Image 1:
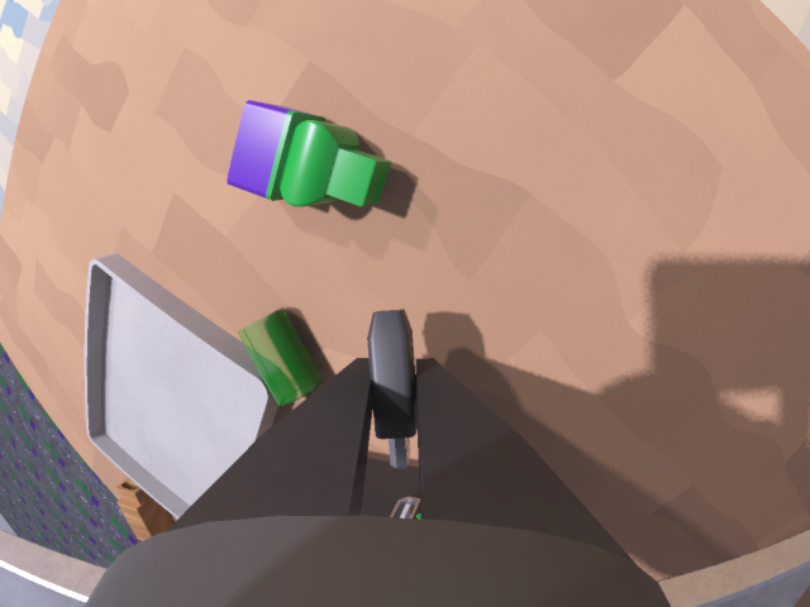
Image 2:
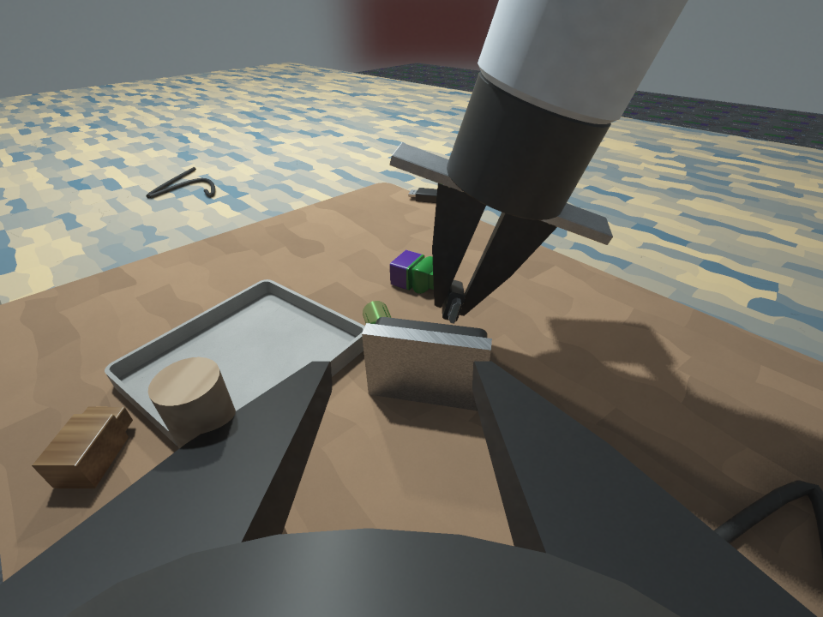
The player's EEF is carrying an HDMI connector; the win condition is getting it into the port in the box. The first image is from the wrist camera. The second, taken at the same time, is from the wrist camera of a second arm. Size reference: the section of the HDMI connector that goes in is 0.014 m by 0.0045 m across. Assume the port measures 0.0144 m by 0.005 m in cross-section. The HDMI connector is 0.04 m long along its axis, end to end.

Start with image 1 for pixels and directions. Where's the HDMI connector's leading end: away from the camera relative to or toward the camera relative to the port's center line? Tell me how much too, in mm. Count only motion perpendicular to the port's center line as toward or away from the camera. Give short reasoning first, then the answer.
Image 1: tip at (400, 459), port at (403, 513)
Image 2: tip at (454, 313), port at (448, 342)
Let g be the gap along the axis, d the offset away from image 1's camera, and s the offset to the right in image 1
s ≈ -0.6 mm
In image 1 it looks 14.8 mm out along the axis: 0.72 g + 0.69 d = 14.8
In image 2 it looks 18.1 mm out along the axis: 0.67 g - 0.73 d - 0.14 s = 18.1
Solving: g = 23.5 mm, d = -3.1 mm
=> Toward, 3.1 mm
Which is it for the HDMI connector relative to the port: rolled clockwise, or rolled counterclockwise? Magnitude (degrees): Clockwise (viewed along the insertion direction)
Counterclockwise, 14 degrees
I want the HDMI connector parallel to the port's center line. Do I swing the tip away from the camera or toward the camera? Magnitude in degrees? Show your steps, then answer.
If it were straight, the HDMI connector would be seen about 53° from end-on
It's seen about 69° from end-on
Its tail end leans 69 - 53 = 16° away from the camera, so its tip points toward the camera
=> Away, 16 degrees
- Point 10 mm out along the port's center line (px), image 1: (403, 489)
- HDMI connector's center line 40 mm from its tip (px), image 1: (389, 311)
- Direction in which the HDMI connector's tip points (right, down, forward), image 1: [0.07, 1.00, 0.01]
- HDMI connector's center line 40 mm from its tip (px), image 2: (451, 290)
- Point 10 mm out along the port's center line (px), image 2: (450, 331)
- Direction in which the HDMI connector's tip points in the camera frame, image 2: [-0.05, 0.39, -0.92]
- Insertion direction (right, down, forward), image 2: [-0.20, 0.59, -0.78]
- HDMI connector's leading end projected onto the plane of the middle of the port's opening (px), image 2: (449, 338)
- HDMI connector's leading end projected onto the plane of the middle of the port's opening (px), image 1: (401, 520)
